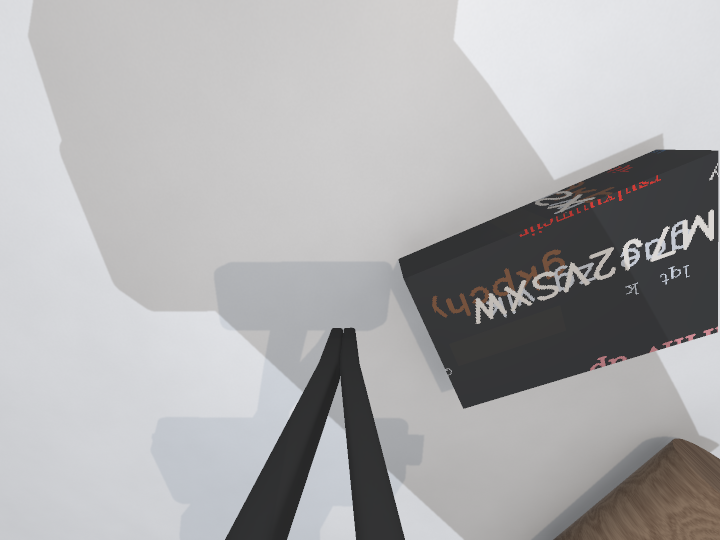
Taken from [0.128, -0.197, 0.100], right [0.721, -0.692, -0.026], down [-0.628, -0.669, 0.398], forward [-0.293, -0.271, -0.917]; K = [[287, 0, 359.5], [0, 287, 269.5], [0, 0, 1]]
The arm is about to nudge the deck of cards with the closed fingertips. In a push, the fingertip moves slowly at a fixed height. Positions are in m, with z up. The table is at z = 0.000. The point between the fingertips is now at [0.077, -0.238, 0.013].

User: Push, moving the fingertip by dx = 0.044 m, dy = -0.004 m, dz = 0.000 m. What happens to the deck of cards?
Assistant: It slides, and turns clockwise by about 15° (seen from above).
